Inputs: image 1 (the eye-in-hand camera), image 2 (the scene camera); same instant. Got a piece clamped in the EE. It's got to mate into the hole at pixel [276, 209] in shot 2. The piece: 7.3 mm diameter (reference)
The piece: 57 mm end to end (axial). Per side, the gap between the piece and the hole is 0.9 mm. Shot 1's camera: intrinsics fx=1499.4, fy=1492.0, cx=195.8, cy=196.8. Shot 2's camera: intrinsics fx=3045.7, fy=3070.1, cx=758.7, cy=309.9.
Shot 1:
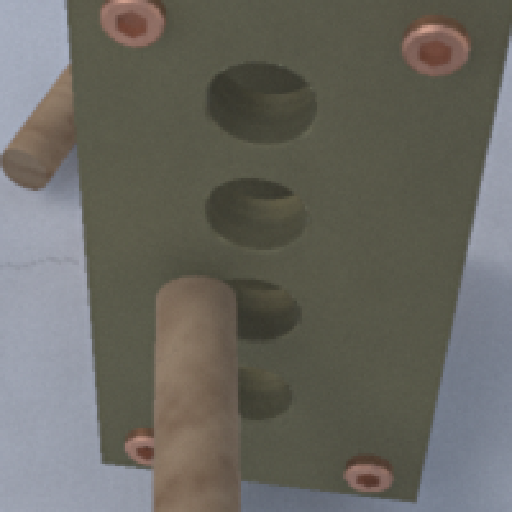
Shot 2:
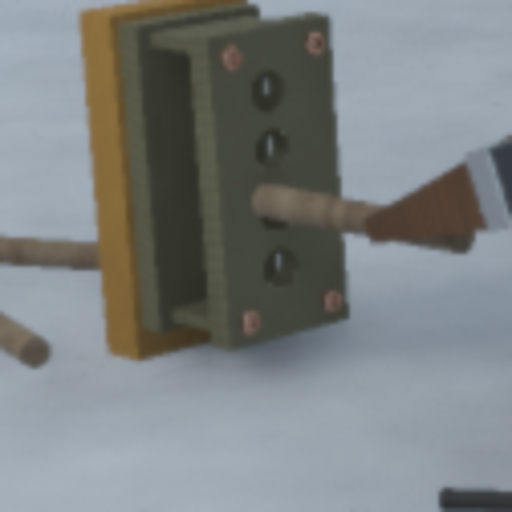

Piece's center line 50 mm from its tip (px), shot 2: [439, 232]
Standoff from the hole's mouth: 1.9 mm
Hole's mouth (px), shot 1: [251, 312]
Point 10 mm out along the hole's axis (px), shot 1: [238, 398]
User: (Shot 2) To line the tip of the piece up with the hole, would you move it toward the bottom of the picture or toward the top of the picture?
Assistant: Down
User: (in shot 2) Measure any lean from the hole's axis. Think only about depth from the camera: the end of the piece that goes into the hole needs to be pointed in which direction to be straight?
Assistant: Away from the camera
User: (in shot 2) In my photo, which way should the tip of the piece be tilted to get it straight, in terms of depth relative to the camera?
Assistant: Away from the camera
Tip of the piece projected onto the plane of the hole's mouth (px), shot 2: [258, 199]
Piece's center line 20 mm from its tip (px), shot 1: [196, 491]
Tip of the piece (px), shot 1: [196, 300]
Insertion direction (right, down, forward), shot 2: [-0.74, -0.15, 0.66]
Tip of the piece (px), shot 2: [263, 200]
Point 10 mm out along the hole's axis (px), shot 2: [305, 215]
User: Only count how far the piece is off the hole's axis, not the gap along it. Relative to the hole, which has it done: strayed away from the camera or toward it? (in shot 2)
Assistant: toward
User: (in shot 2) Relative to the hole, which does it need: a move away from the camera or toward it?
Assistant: away
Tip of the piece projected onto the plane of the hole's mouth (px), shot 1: [199, 284]
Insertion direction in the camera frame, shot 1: [0.14, -0.72, 0.68]
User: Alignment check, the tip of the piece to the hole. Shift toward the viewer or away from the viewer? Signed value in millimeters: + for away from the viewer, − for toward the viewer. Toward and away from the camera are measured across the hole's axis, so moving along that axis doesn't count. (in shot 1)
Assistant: 2.7
